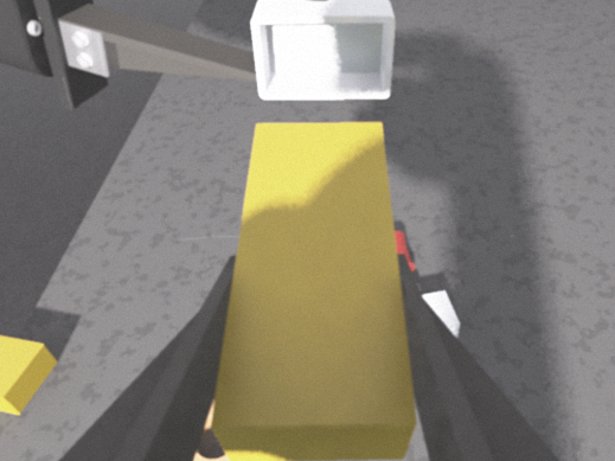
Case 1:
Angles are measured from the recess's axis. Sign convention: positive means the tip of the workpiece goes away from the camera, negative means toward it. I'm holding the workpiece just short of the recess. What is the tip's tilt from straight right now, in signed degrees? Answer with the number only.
-8
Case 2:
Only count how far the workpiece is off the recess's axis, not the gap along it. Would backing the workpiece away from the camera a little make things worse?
Yes
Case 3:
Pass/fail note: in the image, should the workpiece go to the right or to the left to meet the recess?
To the right
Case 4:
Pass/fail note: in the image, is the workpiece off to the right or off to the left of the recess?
Off to the left
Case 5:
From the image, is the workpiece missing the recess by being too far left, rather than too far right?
Yes
